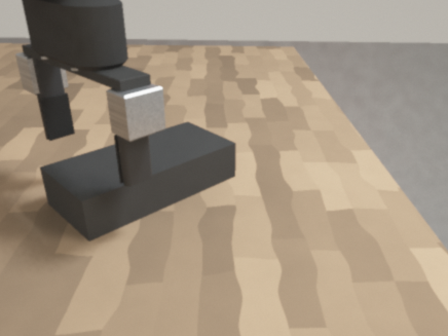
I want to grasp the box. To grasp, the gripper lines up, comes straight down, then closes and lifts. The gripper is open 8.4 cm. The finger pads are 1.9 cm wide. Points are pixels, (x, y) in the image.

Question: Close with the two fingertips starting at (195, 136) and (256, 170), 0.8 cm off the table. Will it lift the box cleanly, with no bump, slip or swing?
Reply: No.
